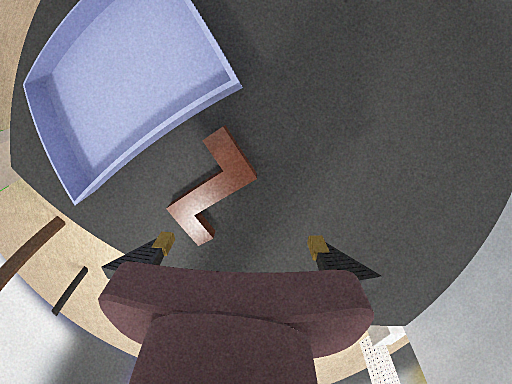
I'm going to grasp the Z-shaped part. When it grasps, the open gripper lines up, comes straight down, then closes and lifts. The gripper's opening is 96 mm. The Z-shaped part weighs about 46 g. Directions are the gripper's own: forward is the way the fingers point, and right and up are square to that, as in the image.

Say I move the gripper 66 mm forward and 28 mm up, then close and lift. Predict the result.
It's held firmly, and lifts cleanly.

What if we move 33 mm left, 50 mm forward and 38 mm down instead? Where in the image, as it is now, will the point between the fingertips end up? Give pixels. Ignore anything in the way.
(212, 237)

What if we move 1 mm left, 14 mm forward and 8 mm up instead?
(238, 219)

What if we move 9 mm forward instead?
(240, 232)

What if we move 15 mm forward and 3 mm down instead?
(241, 230)

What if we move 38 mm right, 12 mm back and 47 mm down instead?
(288, 293)

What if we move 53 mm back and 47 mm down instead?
(237, 340)

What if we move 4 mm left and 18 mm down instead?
(235, 258)

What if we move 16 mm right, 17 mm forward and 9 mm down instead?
(261, 235)
